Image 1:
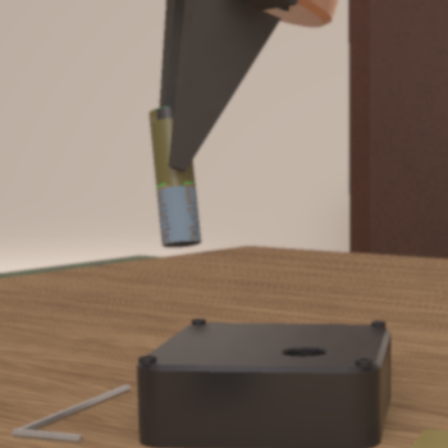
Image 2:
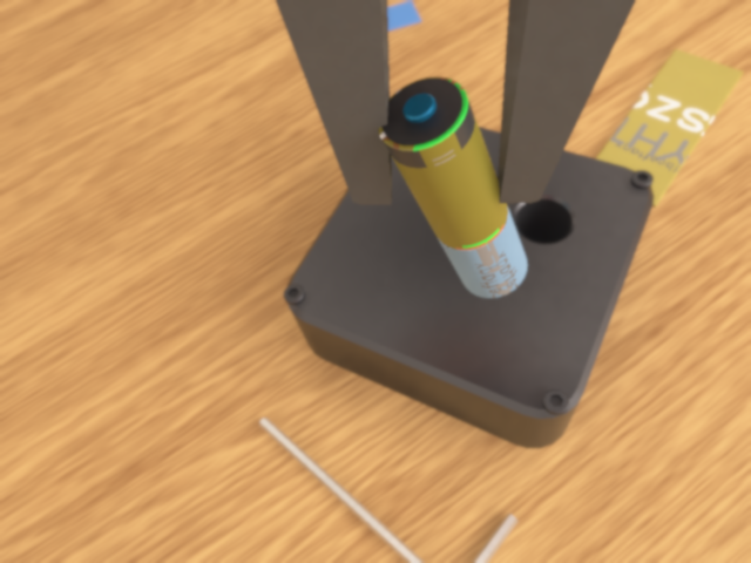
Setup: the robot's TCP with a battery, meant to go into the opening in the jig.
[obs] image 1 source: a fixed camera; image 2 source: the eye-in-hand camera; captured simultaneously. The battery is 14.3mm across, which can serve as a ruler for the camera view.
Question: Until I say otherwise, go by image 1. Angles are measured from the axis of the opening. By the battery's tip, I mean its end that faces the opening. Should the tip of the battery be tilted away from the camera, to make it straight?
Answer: Yes
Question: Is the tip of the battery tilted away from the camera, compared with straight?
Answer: No
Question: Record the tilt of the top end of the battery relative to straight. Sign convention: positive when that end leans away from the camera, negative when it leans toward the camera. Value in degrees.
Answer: 14°
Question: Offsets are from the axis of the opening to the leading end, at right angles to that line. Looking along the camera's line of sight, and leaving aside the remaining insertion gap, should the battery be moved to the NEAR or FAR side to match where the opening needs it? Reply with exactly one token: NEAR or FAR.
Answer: NEAR
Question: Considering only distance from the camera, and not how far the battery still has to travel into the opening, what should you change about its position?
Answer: Move it closer to the camera
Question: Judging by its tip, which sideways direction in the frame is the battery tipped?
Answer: Right
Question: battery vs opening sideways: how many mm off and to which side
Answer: 43.9 mm, left
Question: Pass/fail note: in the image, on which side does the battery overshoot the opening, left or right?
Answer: Left
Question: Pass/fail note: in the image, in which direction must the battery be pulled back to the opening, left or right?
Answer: Right
